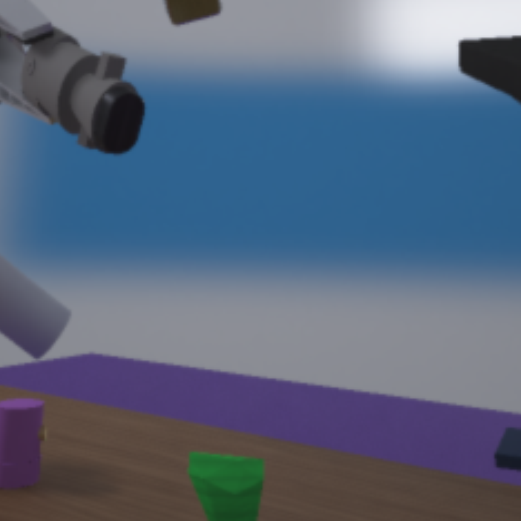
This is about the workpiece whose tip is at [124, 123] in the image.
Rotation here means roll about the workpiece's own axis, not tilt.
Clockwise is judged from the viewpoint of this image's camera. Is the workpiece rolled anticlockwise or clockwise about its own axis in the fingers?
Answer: clockwise
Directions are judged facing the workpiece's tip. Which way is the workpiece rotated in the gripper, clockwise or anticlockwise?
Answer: clockwise
